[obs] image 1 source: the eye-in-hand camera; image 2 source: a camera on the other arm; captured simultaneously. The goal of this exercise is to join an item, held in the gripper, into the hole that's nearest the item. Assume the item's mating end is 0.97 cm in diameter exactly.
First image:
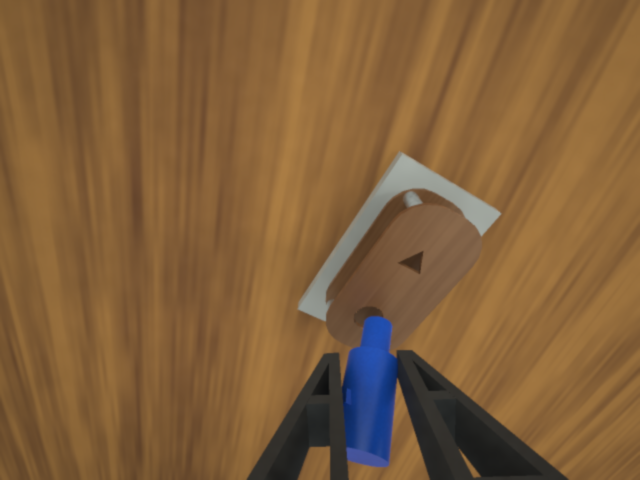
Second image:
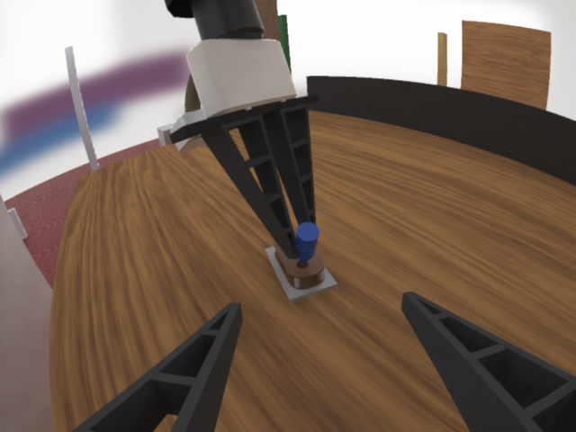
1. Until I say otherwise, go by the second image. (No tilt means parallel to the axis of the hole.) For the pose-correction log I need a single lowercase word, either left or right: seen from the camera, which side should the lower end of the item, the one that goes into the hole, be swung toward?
right
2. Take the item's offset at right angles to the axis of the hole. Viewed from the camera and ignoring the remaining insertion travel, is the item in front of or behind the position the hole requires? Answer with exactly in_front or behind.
behind
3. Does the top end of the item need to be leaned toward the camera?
No
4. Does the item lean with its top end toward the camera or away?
toward
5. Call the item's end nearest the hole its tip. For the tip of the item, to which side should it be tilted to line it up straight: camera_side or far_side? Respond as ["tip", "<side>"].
["tip", "camera_side"]
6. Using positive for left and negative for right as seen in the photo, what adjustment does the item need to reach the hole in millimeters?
+1 mm
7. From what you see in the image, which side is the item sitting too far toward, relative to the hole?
The right
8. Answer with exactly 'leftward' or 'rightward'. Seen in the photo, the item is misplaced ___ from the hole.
rightward
